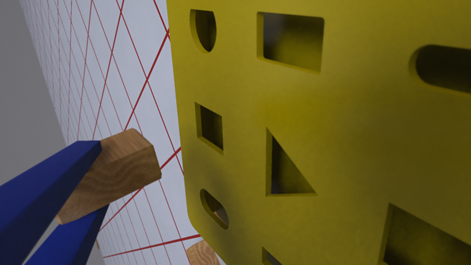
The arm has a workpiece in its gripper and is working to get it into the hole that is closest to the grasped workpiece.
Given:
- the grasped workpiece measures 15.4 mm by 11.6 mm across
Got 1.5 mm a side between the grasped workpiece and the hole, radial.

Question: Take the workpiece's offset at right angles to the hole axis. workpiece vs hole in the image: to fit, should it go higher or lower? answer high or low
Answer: high

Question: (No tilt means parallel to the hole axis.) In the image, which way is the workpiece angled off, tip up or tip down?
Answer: Tip up

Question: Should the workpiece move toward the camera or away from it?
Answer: away

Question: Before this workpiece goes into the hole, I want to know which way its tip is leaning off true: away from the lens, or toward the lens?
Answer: Toward the lens

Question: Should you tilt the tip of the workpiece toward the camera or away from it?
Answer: away

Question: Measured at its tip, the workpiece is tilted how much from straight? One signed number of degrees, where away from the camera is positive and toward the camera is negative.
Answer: -4°
